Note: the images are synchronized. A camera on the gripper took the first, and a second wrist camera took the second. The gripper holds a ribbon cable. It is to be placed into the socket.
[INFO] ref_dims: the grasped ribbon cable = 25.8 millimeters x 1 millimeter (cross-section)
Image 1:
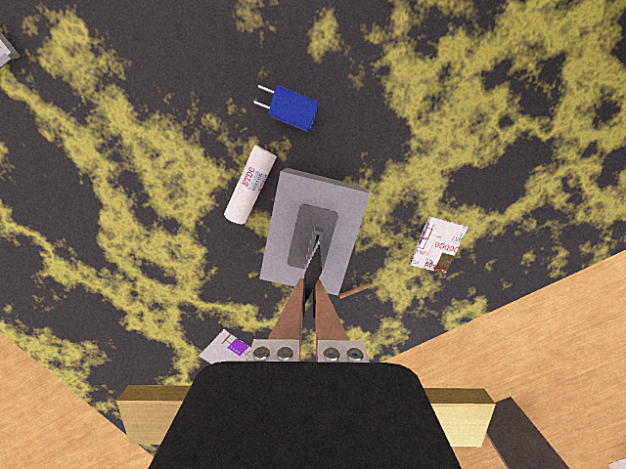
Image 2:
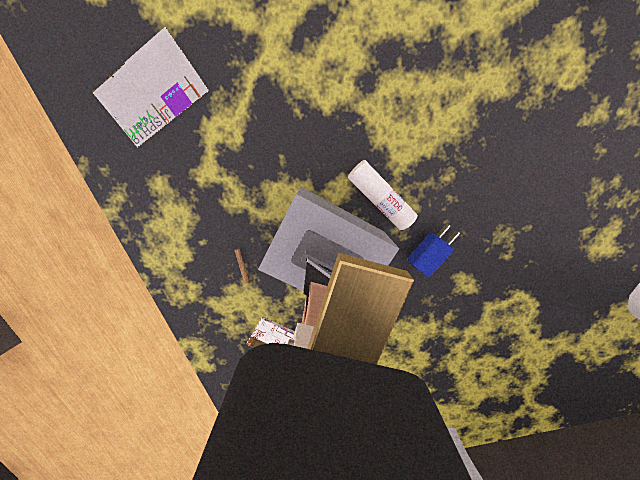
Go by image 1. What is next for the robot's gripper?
Twist the ribbon cable 11° counterclockwise, as seen from its back end. Move the ribbon cable 0.2 cm right and 0.1 cm closer to the camera. Then guide it straight in.

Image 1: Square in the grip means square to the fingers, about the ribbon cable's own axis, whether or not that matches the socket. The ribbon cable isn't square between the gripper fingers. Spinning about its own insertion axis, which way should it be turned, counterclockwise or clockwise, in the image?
counterclockwise
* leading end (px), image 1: (311, 254)
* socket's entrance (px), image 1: (314, 250)
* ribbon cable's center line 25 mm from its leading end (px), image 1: (311, 268)
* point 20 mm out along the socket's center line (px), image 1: (314, 260)
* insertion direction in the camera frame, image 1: [0.00, -0.31, 0.95]
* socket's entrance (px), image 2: (321, 266)
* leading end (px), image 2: (320, 266)
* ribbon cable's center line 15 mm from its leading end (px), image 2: (320, 275)
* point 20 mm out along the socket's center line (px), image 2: (321, 278)
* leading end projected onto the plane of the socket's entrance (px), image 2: (320, 264)
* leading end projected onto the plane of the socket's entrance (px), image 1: (311, 251)
